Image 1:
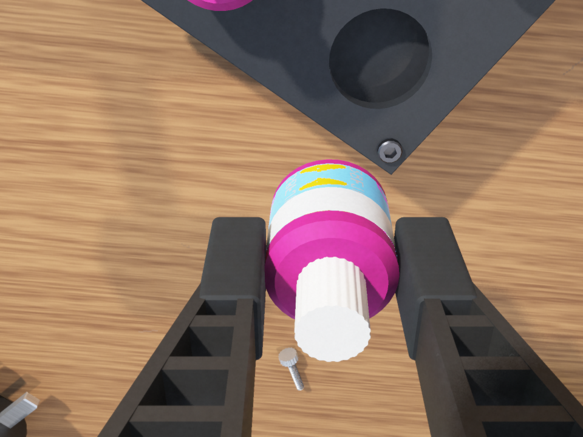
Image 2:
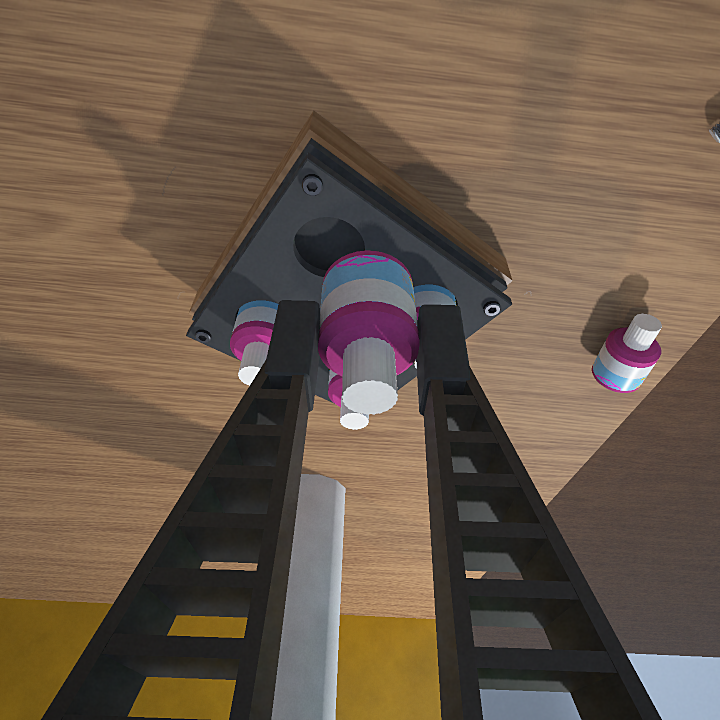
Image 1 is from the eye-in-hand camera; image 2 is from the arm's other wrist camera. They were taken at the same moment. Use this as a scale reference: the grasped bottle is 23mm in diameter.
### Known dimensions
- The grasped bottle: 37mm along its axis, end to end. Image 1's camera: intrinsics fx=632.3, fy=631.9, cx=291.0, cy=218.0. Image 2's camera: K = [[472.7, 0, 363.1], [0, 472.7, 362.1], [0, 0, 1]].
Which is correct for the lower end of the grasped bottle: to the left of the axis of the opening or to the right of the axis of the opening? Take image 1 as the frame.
left
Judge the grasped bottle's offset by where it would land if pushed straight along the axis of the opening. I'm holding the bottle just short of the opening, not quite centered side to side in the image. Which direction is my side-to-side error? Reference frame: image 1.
Leftward.
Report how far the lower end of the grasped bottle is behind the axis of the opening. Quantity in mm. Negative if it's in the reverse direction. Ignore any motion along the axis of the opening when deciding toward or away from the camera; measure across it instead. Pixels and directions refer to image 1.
14
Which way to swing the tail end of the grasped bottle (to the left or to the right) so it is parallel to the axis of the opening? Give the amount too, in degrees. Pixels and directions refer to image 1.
1 deg right
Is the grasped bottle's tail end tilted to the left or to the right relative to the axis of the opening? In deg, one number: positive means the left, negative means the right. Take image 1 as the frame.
1
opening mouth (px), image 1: [380, 60]
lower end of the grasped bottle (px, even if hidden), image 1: [329, 205]
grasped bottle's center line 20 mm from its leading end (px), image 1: [330, 265]
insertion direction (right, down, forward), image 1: [0.01, -0.54, 0.84]
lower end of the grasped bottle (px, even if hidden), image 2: [367, 283]
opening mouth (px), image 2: [329, 249]
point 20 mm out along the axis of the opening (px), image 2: [325, 286]
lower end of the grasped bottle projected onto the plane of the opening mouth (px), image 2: [368, 204]
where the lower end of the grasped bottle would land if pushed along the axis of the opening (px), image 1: [323, 125]
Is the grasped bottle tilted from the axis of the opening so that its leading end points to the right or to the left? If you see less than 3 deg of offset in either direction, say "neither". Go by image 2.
neither
